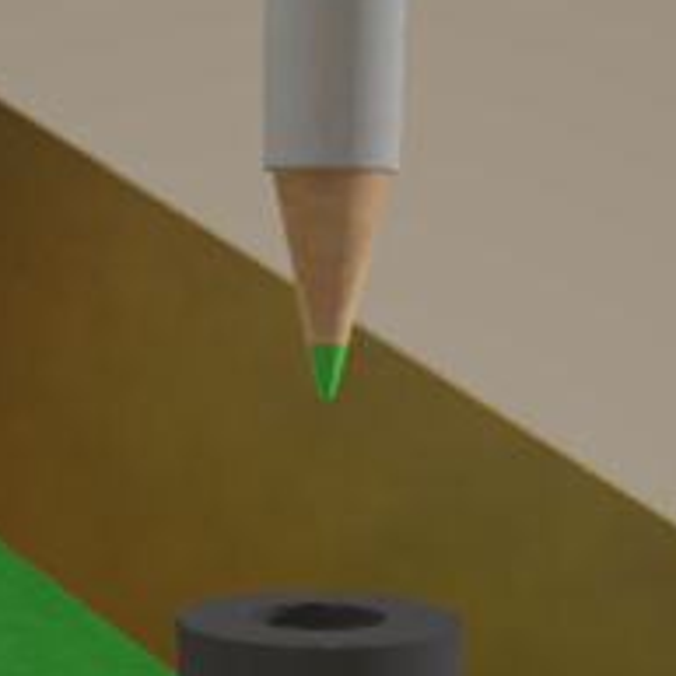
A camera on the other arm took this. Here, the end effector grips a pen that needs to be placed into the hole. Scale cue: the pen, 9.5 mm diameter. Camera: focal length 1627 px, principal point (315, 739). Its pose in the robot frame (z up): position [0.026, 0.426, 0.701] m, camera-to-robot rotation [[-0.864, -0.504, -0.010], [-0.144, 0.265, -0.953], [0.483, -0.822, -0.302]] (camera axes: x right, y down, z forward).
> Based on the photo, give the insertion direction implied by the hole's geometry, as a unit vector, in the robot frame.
[-0.47, 0.00, -0.88]
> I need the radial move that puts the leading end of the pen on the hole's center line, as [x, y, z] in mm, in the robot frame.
[0.2, -0.2, -0.1]
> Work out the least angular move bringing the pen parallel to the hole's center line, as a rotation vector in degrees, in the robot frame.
[0, 0, 0]
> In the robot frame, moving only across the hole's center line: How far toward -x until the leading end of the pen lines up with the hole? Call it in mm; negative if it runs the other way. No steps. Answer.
0
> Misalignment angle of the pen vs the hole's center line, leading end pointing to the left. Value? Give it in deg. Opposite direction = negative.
0.0
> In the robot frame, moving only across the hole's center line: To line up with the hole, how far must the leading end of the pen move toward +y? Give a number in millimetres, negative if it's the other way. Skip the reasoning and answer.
0
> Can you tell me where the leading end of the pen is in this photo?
(325, 398)
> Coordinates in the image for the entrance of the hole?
(319, 616)
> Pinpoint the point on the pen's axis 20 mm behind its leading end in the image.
(332, 101)
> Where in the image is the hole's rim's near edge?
(318, 630)
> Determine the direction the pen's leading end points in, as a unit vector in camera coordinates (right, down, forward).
[-0.02, 0.96, 0.27]
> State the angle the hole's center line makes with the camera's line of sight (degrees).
78.6 degrees
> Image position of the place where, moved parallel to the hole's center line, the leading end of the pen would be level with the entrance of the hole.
(321, 616)
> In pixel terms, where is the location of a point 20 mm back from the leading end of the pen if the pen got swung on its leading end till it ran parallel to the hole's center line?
(332, 101)
